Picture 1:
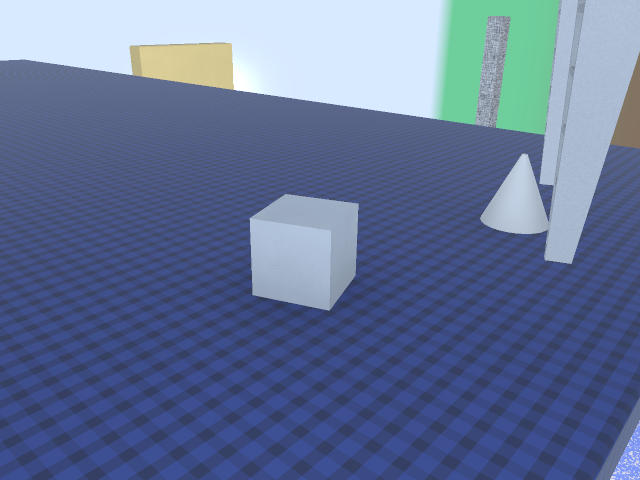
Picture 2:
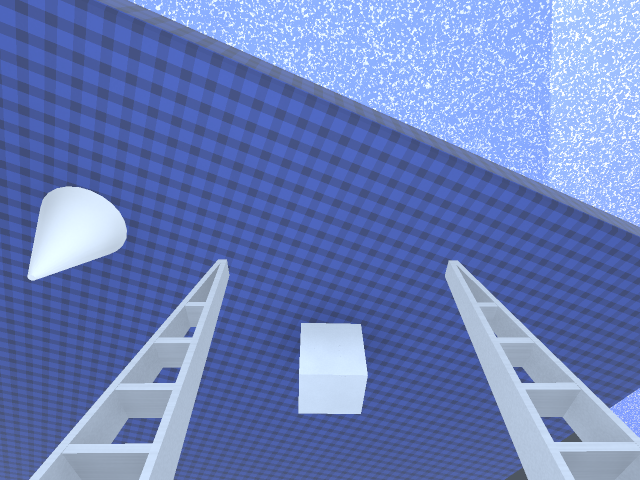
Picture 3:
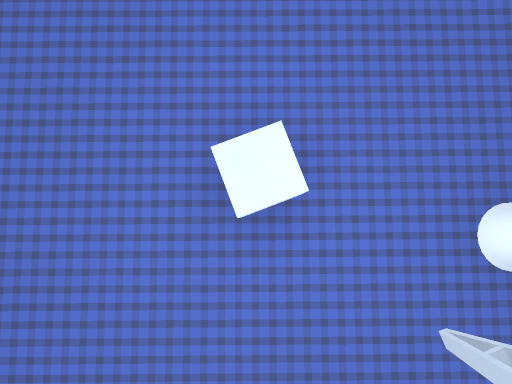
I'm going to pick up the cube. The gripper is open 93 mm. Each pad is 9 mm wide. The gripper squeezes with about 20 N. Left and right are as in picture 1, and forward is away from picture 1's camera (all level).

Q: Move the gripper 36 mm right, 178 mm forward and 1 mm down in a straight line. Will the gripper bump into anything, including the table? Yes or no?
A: No
